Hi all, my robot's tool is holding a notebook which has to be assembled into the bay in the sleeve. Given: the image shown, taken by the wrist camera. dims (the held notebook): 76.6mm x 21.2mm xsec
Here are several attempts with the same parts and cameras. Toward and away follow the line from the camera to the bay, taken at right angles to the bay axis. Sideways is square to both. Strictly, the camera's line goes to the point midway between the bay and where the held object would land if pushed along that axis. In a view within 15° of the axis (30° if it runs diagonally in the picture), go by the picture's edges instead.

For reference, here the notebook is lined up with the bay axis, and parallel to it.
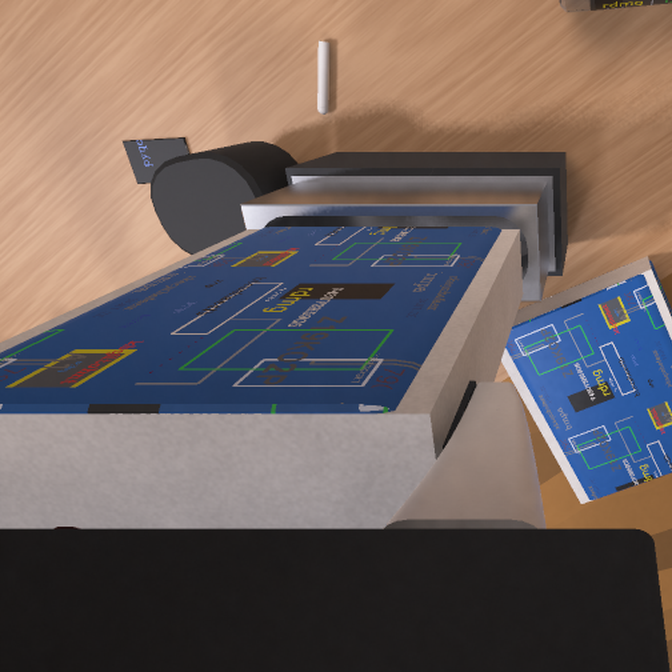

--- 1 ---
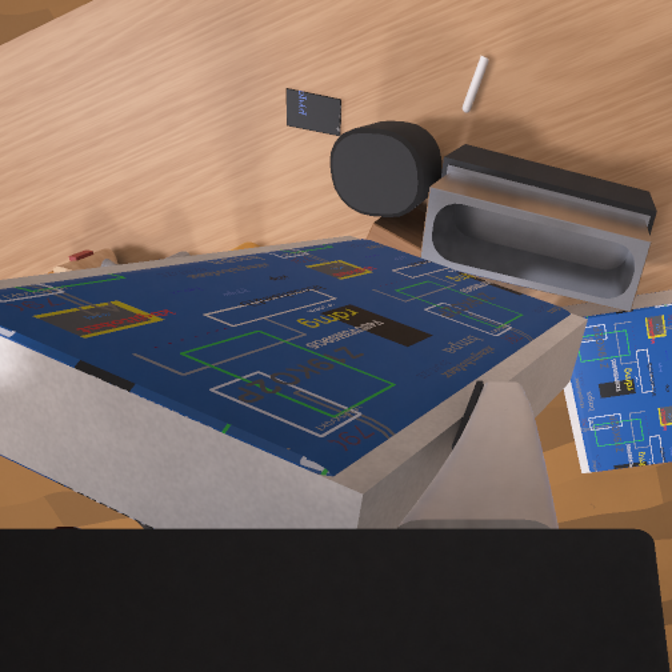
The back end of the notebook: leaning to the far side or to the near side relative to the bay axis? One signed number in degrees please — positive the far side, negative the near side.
-2

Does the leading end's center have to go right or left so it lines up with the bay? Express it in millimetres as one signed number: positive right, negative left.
15.8

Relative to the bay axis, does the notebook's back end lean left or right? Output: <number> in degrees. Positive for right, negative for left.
-18

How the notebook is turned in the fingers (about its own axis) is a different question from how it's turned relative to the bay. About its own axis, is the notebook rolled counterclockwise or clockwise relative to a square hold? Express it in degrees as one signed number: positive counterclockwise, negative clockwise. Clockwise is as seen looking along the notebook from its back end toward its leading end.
-16

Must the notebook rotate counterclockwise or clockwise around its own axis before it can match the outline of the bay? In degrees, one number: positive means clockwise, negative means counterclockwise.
-1
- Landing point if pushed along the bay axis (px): (491, 245)

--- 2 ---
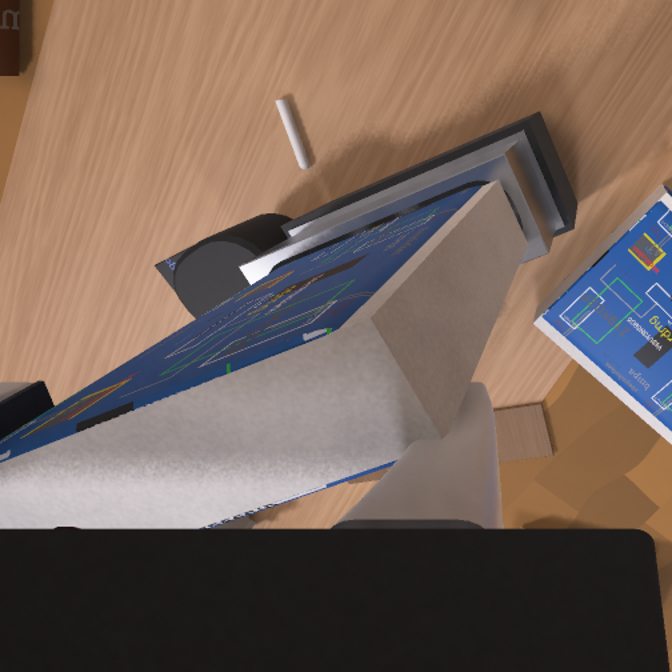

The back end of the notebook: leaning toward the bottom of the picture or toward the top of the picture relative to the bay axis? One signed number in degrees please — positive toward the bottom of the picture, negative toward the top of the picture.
0

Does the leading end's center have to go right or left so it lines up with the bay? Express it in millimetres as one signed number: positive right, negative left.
-0.4

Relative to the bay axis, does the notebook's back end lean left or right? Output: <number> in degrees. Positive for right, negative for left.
0

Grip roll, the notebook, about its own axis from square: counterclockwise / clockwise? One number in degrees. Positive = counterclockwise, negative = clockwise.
22

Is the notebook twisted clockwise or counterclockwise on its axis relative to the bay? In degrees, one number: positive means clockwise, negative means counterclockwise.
0
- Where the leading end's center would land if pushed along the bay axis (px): (393, 259)

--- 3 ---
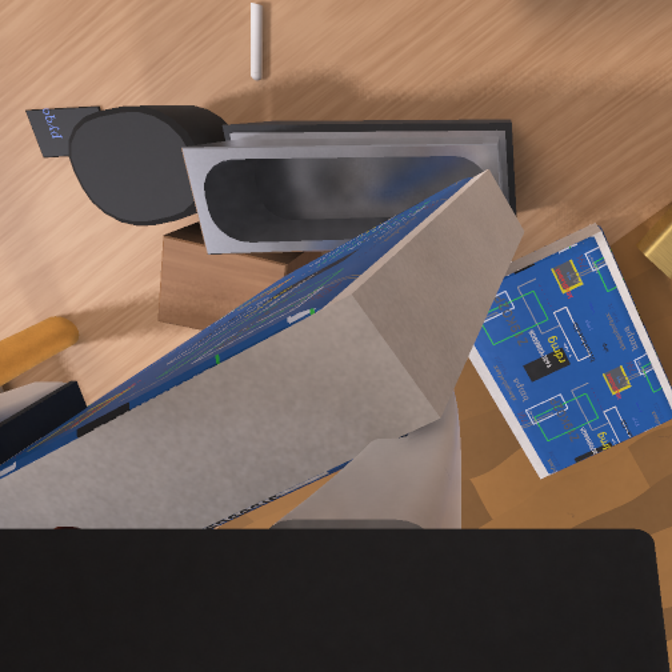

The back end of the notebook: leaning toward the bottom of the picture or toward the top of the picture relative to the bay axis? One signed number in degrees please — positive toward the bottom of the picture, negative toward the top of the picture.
3

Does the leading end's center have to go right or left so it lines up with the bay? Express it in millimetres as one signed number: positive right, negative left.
-10.8

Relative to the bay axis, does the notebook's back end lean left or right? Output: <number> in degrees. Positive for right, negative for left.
-8

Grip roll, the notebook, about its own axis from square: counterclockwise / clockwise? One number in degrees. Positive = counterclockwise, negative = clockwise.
27

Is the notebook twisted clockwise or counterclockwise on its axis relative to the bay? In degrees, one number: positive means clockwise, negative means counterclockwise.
-27
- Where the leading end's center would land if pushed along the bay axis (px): (397, 253)

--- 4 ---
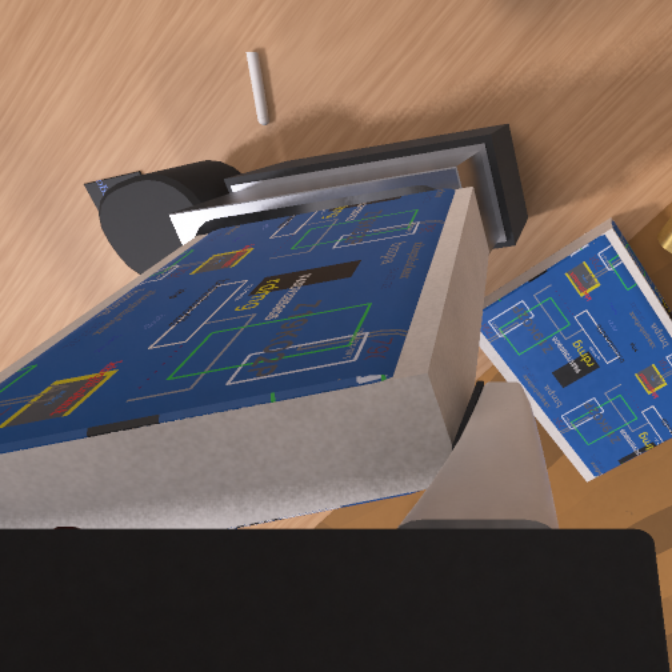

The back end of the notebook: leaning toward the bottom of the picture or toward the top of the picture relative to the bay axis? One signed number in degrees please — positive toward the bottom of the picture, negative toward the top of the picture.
4

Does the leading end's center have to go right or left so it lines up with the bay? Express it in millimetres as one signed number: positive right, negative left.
-8.7

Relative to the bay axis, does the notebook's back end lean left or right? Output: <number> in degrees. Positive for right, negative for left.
7

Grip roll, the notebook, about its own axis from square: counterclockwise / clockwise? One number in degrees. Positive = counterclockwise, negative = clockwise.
8

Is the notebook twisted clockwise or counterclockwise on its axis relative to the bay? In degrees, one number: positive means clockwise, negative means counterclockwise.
0
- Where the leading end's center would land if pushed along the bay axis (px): (356, 237)

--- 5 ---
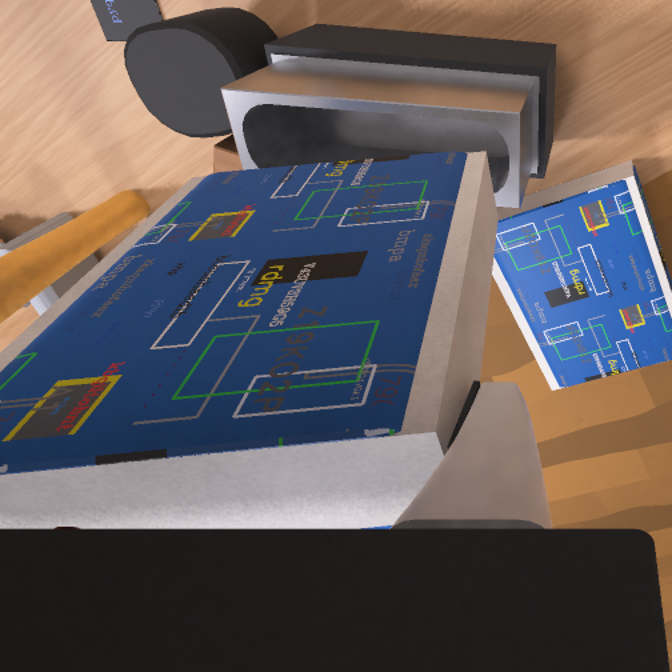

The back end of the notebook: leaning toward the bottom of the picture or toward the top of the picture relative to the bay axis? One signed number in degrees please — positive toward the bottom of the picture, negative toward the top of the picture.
3

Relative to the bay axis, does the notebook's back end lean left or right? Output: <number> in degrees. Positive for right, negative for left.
5

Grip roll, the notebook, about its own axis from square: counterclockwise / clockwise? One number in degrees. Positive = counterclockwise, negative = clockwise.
4

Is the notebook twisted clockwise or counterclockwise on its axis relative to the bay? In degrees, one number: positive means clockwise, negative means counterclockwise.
-8
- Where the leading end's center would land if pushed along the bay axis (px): (380, 164)

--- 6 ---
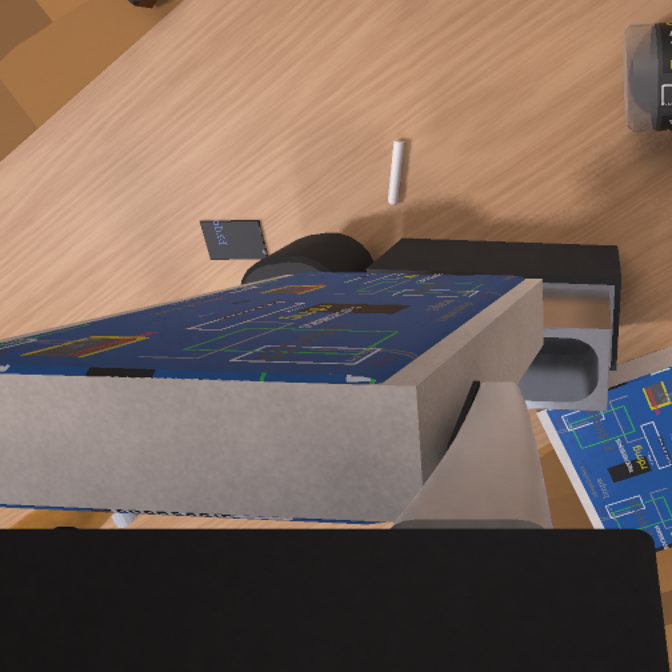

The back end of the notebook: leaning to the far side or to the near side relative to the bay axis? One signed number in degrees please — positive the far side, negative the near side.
-7

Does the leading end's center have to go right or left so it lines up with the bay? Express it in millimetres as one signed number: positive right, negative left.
25.4

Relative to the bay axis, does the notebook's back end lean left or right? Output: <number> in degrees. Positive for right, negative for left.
-9

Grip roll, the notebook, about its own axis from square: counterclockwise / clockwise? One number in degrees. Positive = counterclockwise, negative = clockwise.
0

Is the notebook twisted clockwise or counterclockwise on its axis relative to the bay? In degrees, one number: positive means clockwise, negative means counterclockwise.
-2
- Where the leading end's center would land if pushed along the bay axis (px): (422, 297)

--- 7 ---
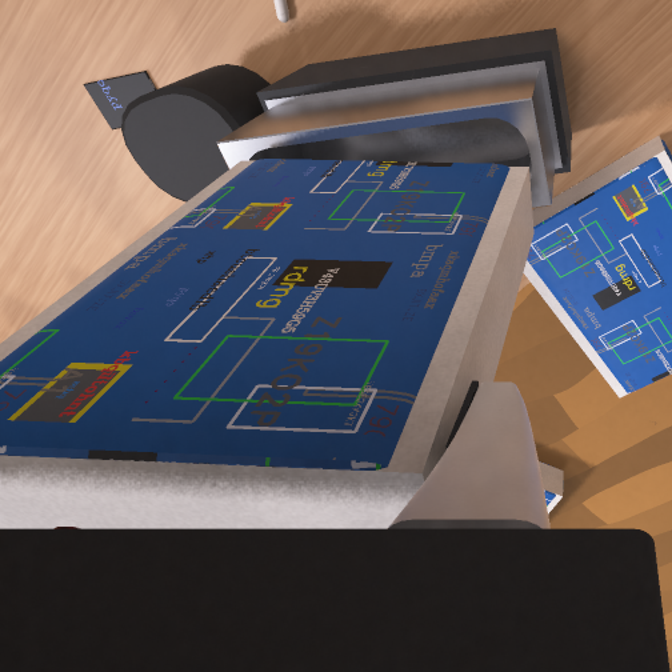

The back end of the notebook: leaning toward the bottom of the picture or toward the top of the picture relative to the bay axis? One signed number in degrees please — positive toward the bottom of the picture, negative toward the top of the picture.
3

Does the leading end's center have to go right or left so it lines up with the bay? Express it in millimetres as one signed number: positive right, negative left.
-1.4

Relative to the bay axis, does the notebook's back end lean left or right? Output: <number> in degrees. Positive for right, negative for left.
-4

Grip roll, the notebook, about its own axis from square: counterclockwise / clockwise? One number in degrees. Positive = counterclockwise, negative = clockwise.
0

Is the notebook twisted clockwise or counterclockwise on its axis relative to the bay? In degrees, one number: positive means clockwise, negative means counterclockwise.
7
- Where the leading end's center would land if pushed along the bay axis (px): (397, 186)
